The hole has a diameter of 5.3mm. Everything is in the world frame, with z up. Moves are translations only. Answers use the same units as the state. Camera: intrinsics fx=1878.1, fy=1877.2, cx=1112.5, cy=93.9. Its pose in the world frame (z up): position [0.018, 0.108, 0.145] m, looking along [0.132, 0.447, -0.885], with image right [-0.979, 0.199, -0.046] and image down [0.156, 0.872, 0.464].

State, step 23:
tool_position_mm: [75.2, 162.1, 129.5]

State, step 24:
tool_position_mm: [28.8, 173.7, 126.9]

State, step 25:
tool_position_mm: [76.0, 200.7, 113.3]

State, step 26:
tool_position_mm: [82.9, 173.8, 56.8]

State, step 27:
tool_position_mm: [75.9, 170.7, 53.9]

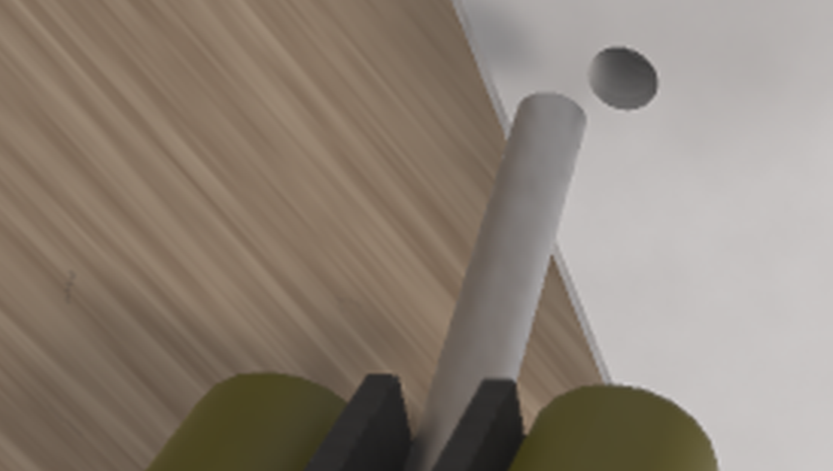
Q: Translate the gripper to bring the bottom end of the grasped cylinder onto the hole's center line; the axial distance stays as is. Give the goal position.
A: [71.8, 170.7, 53.9]
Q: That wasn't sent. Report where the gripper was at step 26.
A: [82.9, 173.8, 56.8]
